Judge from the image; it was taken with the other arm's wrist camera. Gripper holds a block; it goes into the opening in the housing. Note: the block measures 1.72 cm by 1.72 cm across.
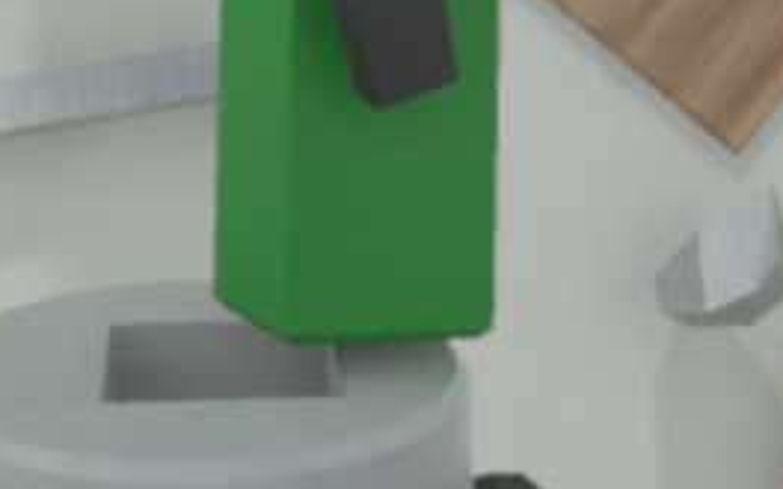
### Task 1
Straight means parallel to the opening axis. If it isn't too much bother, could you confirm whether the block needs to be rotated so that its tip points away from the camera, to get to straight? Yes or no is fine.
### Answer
Yes
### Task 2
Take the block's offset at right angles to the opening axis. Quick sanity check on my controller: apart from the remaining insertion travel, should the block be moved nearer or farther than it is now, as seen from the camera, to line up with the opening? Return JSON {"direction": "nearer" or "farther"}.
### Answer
{"direction": "nearer"}
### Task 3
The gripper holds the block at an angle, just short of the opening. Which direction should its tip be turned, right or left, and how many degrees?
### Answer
Right, 2 degrees
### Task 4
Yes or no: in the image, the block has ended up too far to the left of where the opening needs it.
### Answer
No
